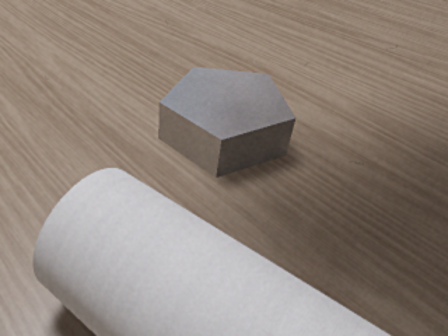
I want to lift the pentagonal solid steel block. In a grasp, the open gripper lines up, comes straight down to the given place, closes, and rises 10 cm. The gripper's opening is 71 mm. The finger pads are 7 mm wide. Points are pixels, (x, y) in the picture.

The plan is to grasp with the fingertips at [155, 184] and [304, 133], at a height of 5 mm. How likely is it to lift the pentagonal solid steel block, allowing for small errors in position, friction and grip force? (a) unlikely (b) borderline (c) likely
b
